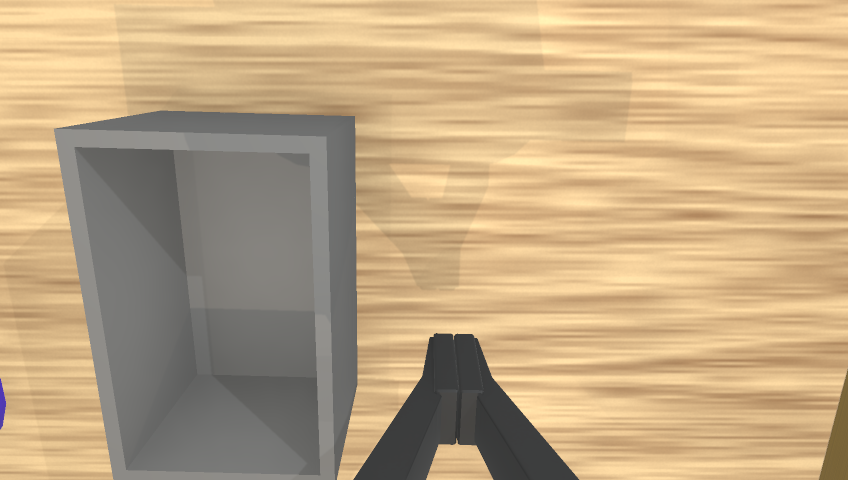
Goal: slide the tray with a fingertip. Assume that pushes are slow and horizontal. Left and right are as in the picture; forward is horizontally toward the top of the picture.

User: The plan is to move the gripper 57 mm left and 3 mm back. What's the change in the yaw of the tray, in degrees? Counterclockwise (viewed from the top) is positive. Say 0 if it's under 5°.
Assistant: -26

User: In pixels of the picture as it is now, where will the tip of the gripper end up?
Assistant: [262, 365]

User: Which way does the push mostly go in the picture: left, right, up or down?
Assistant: left

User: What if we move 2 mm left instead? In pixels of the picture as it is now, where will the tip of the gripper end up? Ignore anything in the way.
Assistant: [447, 356]
